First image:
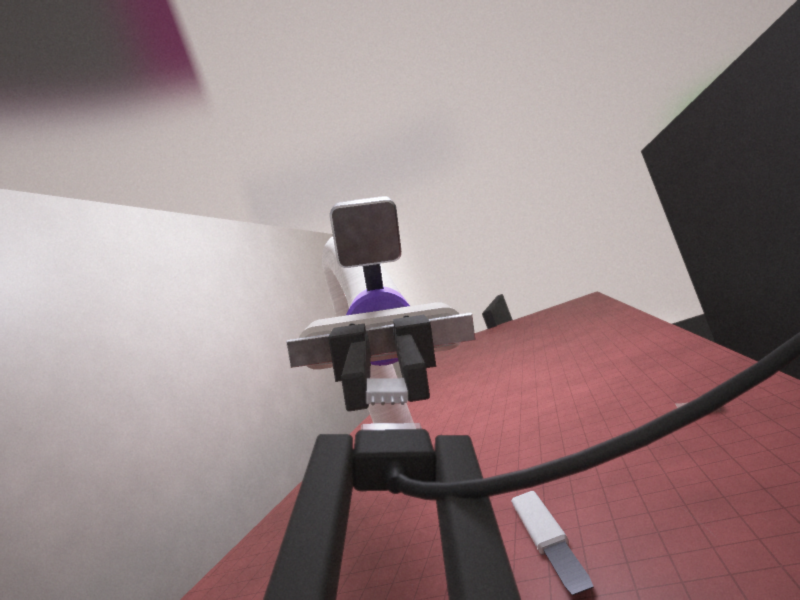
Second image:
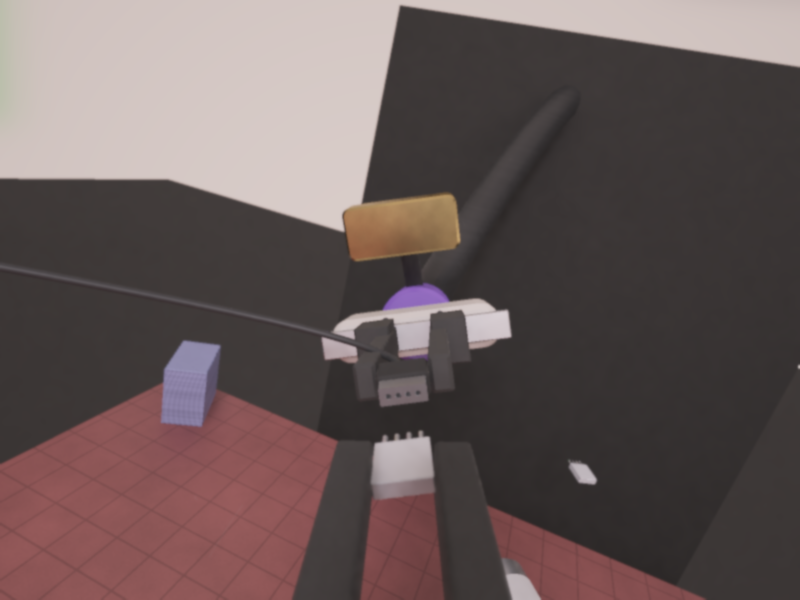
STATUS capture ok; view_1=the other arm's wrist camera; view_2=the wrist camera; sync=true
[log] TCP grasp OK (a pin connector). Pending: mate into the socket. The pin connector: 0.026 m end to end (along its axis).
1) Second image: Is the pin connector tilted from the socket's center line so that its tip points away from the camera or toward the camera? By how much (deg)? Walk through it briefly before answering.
Tip at (403, 435)
20 mm back along its center line: (403, 474)
If it were straight, that would be at (402, 474)
The difference has a component of 0.1 px toward the camera
At about 3.64 px/mm, that's 0.1 / 3.64 = 0.0 mm
Its rear end leans asin(0.0 / 20) = 0° that way
Final answer: 0 degrees

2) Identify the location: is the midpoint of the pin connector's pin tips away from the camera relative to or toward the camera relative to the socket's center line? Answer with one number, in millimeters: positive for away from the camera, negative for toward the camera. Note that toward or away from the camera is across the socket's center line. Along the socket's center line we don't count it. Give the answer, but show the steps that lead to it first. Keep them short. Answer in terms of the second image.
The second image: tip at (403, 435), socket at (403, 395)
The first image: tip at (387, 403), socket at (391, 434)
Let g be the gap along the axis, d the offset away from the second image's camera, and s the offset to the right in the second image
s ≈ 0.1 mm
In the second image it looks 11.4 mm out along the axis: 0.4 g + 0.92 d = 11.4
In the first image it looks 10.6 mm out along the axis: 0.37 g - 0.93 d - 0.05 s = 10.6
Solving: g = 28.6 mm, d = 0.0 mm
Final answer: 0.0

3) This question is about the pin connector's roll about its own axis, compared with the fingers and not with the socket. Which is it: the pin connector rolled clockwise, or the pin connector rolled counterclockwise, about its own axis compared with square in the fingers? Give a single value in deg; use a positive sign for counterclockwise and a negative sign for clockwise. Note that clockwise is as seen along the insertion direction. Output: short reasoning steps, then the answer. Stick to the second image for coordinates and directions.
Across its tip, its midline runs from (383, 437) to (423, 432)
Square in the fingers, that would run from (382, 435) to (423, 435)
So it's rolled about 8° counterclockwise
Final answer: 8
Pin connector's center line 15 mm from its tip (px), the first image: (386, 391)
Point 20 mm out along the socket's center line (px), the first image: (389, 411)
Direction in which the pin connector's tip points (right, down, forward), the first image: [0.06, 0.09, -0.99]
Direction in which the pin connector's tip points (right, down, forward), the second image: [0.00, -0.20, 0.98]
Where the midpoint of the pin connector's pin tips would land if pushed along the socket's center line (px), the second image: (403, 394)
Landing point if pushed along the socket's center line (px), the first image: (390, 434)

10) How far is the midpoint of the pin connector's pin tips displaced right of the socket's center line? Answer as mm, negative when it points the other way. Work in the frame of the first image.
-0.1
